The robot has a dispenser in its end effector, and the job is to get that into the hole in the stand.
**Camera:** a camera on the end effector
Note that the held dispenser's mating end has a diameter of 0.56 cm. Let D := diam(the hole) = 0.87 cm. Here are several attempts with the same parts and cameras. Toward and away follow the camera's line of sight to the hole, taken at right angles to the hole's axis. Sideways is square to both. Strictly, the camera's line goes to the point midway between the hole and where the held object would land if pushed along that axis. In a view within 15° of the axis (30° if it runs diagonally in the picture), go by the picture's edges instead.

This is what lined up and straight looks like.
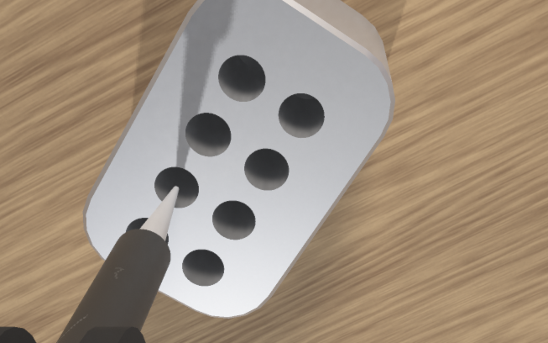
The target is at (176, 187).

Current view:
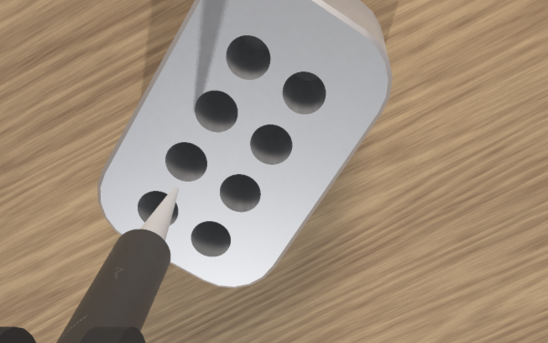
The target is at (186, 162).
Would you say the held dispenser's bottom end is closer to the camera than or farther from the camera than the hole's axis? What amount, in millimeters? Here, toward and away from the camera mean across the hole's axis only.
1.3 mm farther
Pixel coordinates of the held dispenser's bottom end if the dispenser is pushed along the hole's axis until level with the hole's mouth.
(186, 168)

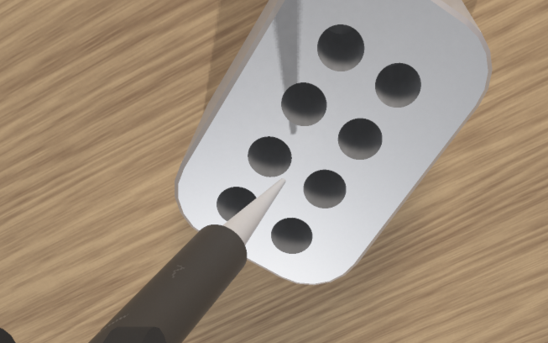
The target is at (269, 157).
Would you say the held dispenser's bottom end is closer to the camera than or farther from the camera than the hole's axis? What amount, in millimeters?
1.4 mm farther
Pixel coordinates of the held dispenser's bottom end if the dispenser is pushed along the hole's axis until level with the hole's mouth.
(285, 166)

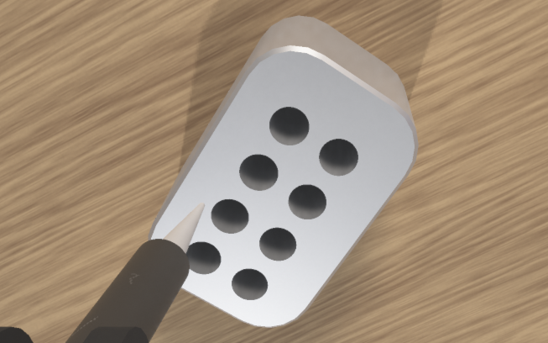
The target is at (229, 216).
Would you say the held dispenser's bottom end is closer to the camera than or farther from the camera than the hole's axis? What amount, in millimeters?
10.5 mm closer
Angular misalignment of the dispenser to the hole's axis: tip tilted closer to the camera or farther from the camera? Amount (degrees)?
1.5 degrees farther
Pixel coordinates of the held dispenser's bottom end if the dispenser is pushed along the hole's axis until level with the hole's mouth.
(217, 166)

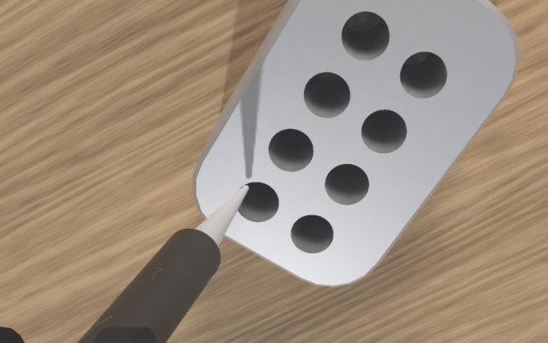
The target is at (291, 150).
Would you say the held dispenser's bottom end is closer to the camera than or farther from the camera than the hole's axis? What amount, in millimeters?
9.0 mm farther
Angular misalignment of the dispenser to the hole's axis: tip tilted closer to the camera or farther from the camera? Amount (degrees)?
3.5 degrees closer
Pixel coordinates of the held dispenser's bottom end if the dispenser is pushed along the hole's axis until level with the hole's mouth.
(247, 184)

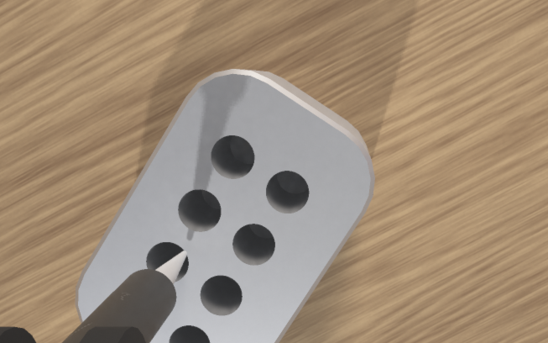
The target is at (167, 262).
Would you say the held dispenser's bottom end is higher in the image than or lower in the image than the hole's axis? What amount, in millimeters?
2.5 mm higher
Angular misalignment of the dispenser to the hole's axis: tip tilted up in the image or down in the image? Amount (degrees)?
1.3 degrees up
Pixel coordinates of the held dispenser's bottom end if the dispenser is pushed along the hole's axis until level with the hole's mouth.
(186, 250)

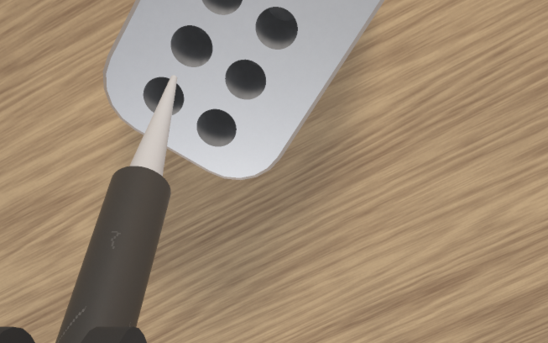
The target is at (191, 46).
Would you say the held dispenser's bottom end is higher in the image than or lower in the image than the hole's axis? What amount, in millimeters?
1.0 mm higher
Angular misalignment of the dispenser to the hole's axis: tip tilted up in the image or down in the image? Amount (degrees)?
19.6 degrees up
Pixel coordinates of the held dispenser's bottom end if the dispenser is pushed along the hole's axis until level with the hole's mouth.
(198, 41)

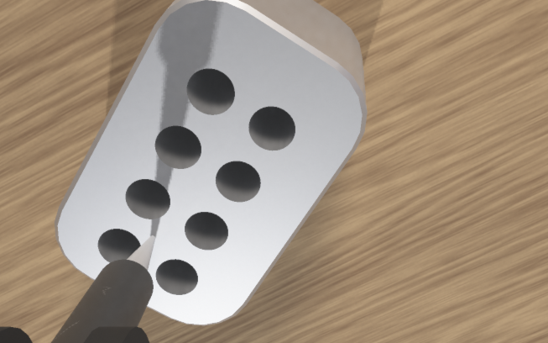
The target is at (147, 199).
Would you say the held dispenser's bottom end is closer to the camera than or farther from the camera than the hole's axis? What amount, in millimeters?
7.4 mm farther
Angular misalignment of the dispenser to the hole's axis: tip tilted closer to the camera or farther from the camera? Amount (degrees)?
13.0 degrees farther
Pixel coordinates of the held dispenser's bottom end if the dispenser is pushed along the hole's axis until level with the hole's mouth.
(152, 237)
